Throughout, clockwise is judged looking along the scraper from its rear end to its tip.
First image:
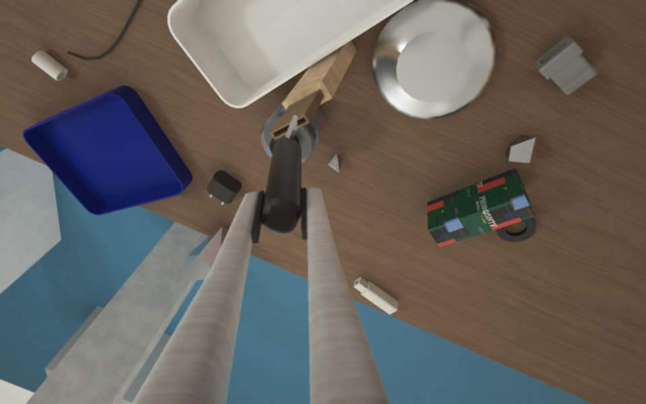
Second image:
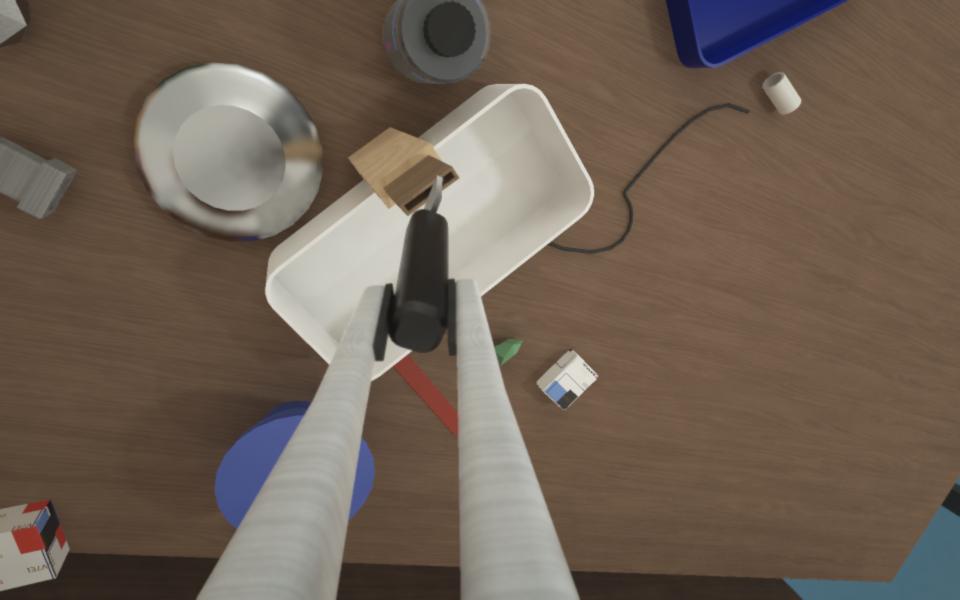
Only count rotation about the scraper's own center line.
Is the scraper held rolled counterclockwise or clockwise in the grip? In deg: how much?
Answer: clockwise, 26°
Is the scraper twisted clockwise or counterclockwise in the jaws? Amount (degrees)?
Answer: clockwise, 26°
